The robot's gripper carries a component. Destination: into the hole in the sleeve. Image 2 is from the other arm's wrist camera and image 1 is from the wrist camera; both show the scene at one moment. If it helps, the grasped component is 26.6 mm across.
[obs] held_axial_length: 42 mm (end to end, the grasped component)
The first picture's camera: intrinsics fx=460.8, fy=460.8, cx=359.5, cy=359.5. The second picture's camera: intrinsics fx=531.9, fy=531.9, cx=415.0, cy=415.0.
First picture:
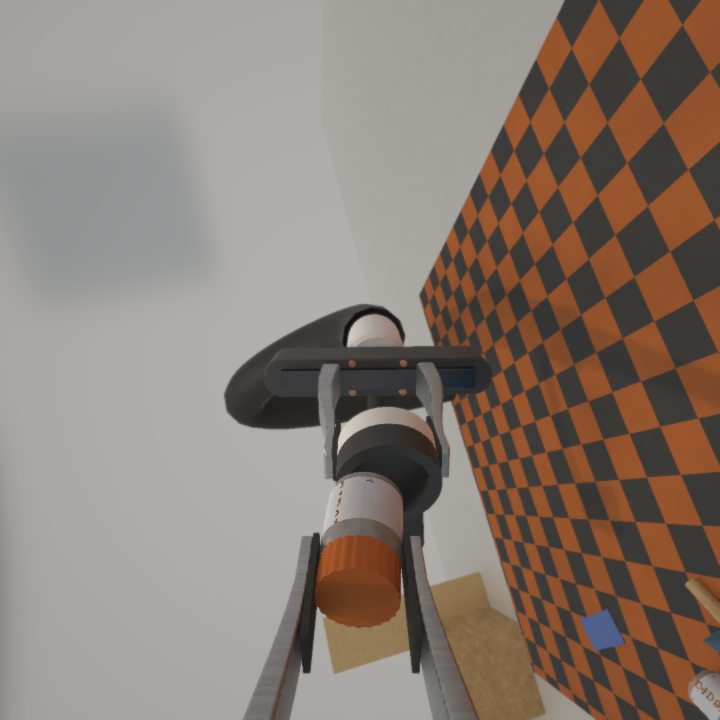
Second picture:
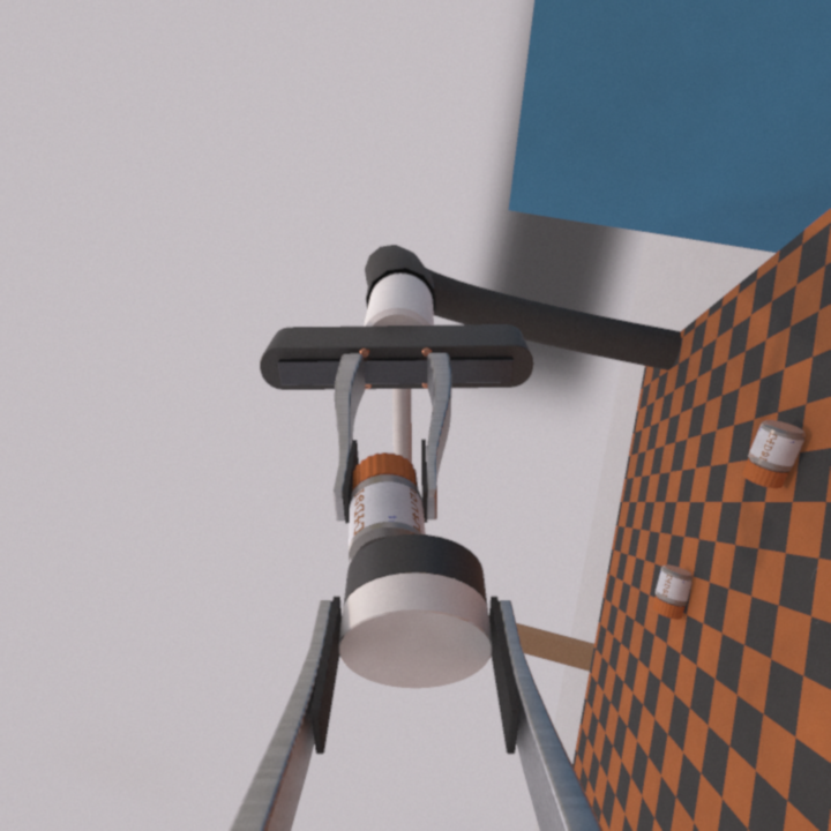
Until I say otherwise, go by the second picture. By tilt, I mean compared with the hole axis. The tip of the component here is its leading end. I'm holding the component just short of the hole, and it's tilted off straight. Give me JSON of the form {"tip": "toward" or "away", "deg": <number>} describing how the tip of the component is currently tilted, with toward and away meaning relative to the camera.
{"tip": "toward", "deg": 5}
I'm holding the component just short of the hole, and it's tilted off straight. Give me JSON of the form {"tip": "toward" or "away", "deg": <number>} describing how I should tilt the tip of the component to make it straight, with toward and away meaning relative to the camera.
{"tip": "away", "deg": 5}
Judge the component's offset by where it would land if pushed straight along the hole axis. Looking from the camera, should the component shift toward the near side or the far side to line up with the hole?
Near side
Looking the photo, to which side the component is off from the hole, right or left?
Left
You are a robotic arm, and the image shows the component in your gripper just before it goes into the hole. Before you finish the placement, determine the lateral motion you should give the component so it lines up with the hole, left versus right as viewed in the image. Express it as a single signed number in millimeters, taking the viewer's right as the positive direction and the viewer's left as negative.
+8.7 mm
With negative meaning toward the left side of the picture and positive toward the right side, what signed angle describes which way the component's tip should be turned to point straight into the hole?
-4°
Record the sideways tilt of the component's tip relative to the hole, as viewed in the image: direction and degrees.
Right, 4°
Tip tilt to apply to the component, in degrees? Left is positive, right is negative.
+4°
